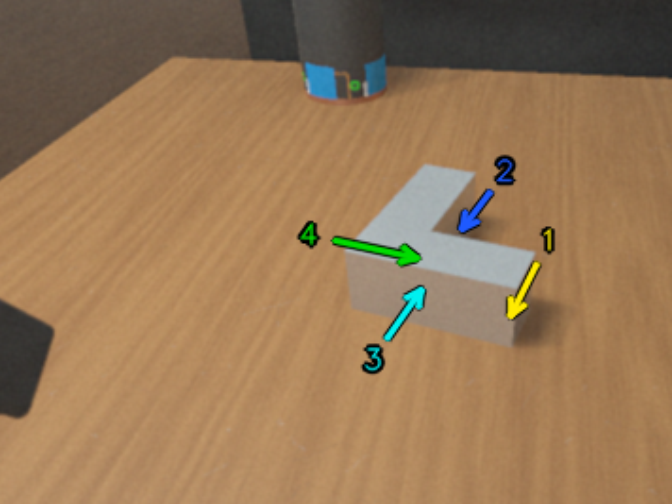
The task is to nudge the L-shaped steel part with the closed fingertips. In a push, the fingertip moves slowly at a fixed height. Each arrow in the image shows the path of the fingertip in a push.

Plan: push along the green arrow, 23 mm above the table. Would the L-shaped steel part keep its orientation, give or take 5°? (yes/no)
no
